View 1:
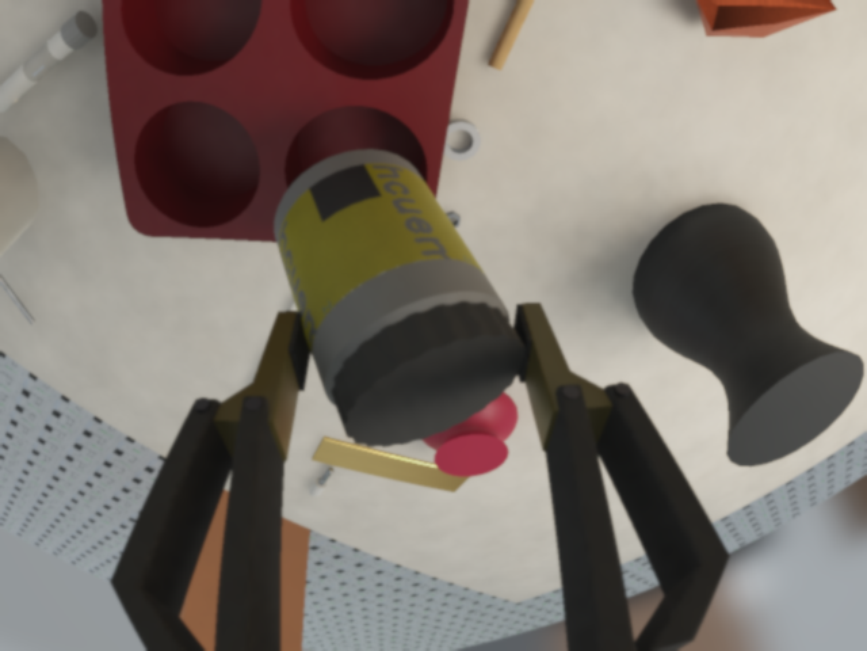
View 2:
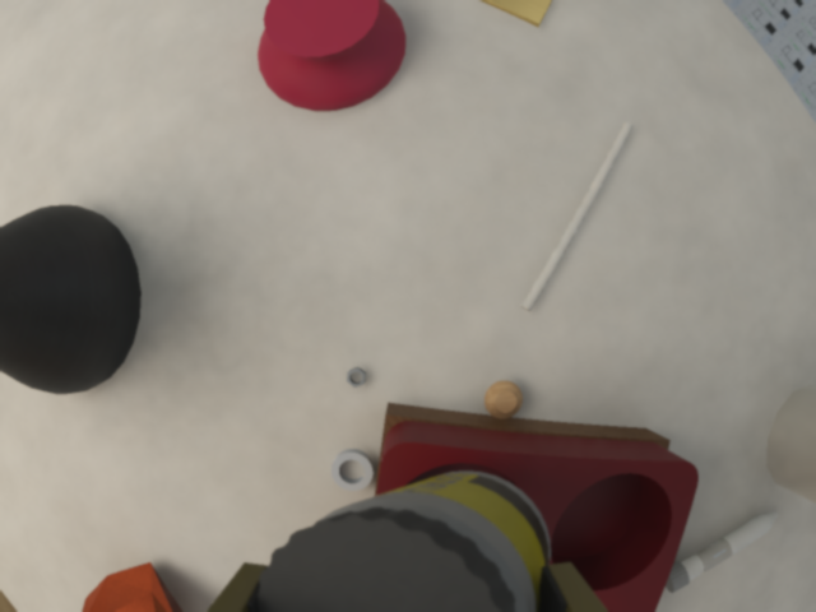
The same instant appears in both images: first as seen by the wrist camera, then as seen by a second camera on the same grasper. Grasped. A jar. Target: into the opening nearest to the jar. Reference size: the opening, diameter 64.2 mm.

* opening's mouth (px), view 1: (355, 174)
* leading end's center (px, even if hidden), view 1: (350, 213)
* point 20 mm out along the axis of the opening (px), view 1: (351, 193)
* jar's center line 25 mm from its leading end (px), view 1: (370, 255)
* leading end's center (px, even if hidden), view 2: (467, 550)
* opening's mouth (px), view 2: (458, 530)
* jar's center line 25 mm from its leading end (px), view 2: (449, 568)
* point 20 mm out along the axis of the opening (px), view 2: (463, 552)
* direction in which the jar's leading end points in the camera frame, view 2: [0.35, 0.24, 0.91]
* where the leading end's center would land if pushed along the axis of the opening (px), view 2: (459, 519)
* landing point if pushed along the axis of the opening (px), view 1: (355, 185)

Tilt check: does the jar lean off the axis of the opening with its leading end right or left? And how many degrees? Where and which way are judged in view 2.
right, 16°

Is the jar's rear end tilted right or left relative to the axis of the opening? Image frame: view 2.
left

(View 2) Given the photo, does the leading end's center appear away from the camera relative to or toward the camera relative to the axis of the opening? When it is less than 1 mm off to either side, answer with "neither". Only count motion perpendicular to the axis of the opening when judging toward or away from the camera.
toward

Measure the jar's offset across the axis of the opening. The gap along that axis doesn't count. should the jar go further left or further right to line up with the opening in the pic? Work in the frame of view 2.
further left

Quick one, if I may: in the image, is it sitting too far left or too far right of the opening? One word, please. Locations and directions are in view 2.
right

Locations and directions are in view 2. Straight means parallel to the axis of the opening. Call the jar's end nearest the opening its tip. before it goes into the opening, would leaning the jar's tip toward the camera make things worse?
no
